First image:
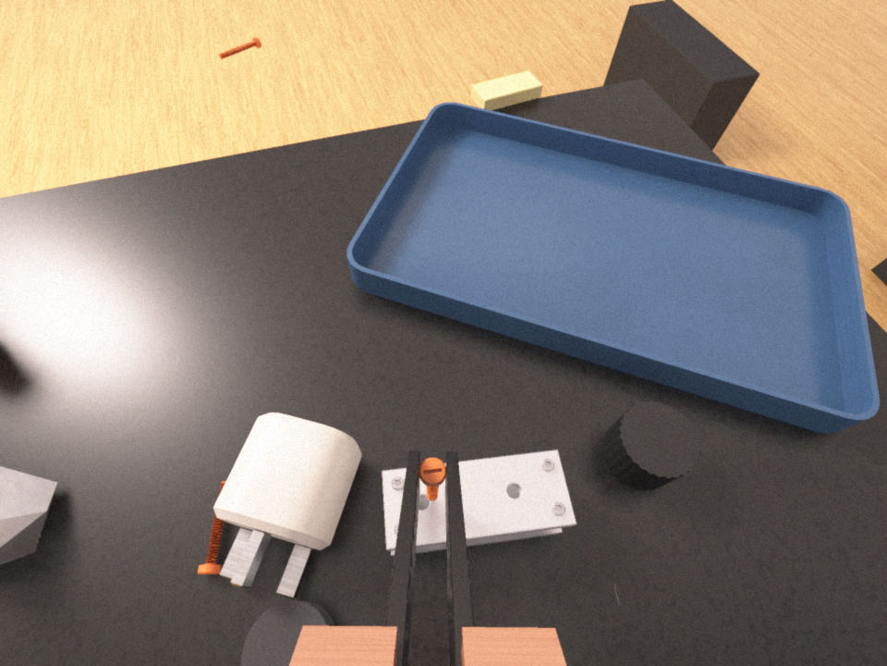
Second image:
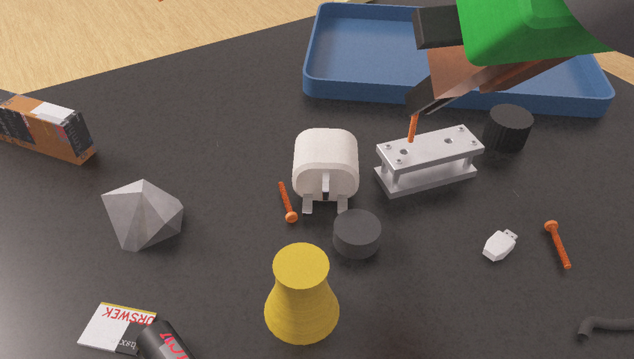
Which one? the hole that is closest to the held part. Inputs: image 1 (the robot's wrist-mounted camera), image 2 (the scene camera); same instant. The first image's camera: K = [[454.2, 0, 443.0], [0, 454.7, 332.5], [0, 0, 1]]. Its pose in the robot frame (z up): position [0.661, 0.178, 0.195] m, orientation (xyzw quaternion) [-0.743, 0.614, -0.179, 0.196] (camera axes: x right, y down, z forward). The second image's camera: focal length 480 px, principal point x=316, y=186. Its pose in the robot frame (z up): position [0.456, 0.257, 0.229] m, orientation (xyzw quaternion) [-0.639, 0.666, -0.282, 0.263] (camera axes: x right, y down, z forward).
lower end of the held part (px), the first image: x=432, y=495
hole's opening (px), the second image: x=404, y=151
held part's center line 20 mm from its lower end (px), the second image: x=415, y=115
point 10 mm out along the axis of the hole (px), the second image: x=406, y=139

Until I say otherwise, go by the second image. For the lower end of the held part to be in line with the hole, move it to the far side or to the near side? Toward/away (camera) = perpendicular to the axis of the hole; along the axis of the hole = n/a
near side

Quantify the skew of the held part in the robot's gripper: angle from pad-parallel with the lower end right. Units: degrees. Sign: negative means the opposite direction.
0.0
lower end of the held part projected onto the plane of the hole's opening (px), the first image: x=432, y=499
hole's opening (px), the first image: x=422, y=502
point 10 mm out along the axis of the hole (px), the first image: x=421, y=496
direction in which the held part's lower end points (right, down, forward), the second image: [-0.01, 0.71, 0.70]
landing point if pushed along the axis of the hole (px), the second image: x=408, y=149
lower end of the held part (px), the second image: x=410, y=141
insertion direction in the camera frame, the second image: [-0.01, 0.71, 0.70]

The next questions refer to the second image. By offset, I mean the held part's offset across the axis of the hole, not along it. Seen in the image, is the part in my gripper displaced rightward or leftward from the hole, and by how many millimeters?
Rightward, 2.6 mm

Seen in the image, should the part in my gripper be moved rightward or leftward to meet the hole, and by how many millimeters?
Leftward, 2.6 mm
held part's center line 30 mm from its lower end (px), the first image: x=432, y=473
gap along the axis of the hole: 7.2 mm
